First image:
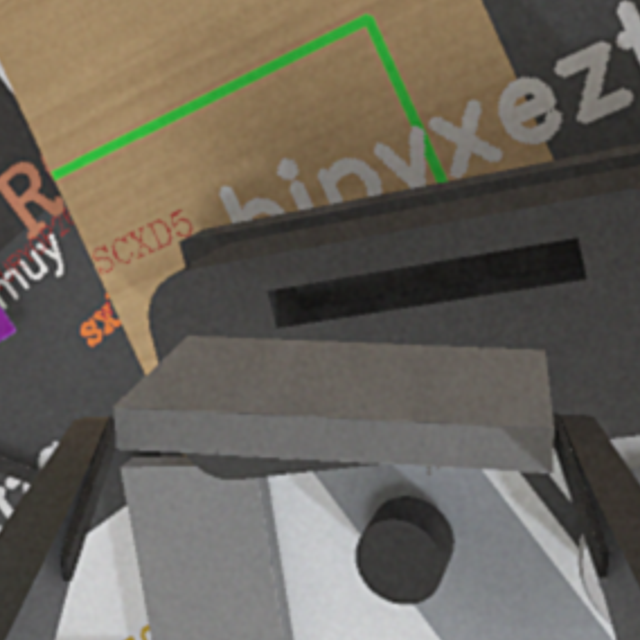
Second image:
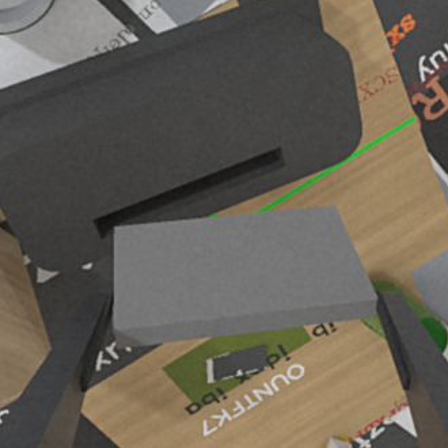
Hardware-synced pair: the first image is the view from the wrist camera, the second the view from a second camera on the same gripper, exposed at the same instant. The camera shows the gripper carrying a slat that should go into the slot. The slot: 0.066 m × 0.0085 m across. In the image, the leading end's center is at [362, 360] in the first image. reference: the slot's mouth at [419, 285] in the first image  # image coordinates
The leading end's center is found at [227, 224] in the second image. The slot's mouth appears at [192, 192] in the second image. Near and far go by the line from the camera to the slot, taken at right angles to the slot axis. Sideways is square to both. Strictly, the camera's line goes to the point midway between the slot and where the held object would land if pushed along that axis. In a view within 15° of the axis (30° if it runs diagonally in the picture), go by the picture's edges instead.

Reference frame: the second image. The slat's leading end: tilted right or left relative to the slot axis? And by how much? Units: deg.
9° right
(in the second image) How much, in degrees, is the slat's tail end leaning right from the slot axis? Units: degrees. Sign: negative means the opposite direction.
-9
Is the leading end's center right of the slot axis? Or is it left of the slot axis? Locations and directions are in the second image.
right
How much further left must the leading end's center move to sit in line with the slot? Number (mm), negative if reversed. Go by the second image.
5.4
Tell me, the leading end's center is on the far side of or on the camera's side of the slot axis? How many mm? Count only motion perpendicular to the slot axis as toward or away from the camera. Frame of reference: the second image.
4.8 mm to the camera's side
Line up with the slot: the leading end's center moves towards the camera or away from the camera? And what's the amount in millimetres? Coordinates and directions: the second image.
4.8 mm away
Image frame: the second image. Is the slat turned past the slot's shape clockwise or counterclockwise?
clockwise
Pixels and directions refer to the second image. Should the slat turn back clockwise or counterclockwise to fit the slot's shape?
counterclockwise
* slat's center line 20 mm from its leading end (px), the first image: [346, 396]
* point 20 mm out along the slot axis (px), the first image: [394, 313]
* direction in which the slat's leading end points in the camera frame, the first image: [0.15, -0.13, 0.98]
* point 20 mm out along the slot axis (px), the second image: [208, 226]
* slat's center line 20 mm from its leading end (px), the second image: [237, 270]
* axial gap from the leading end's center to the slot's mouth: 29.6 mm
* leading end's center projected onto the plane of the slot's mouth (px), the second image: [201, 174]
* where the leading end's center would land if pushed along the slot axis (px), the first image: [403, 314]
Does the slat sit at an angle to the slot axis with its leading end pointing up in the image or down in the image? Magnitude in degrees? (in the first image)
3° down
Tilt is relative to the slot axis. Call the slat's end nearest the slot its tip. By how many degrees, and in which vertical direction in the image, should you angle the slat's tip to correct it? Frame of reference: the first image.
3° up
